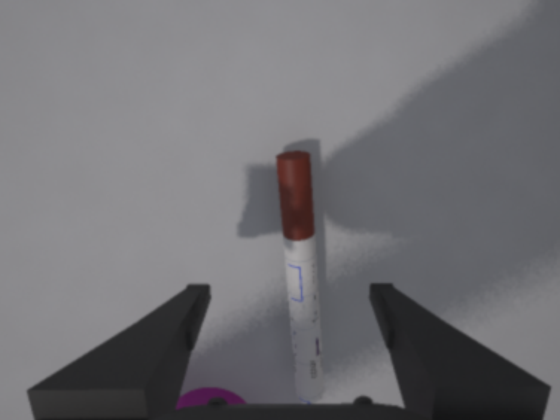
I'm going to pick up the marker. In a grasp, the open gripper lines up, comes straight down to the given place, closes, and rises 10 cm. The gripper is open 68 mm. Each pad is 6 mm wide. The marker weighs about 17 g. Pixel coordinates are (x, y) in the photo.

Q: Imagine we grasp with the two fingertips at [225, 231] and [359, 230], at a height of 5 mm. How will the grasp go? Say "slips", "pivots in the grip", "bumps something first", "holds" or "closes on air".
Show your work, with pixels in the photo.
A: Way in: clear.
The fingers overlap it by 11 mm from their tips.
Width at the pads: 16 mm
Once gripped, the pads press on it head-on.
Weight: about 17 g
Center of mass: [302, 283], 29 mm horizontally from the middle of where it's gripped
The pads can hold that.
Answer: holds
